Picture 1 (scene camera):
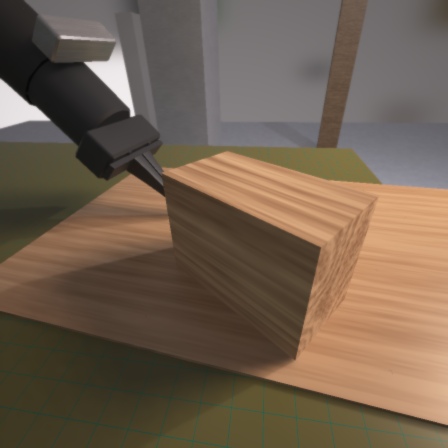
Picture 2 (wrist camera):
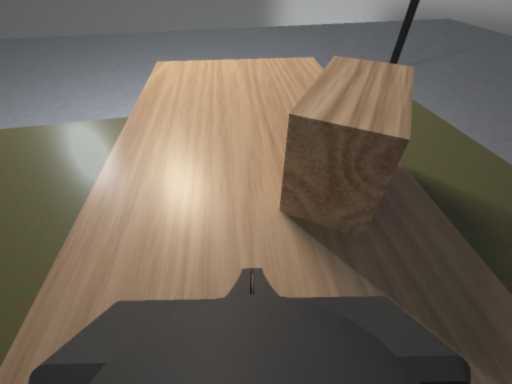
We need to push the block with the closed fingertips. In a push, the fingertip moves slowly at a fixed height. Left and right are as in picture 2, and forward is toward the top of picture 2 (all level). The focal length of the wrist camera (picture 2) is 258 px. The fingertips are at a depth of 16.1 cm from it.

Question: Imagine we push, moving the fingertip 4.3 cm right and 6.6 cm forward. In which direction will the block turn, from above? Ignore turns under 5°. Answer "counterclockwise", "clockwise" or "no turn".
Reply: no turn

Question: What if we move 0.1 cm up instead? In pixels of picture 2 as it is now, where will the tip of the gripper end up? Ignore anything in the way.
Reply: (252, 271)

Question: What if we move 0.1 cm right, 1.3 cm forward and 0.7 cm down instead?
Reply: (254, 260)

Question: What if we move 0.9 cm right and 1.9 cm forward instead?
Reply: (265, 246)

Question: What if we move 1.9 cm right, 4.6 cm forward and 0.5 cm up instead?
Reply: (277, 211)
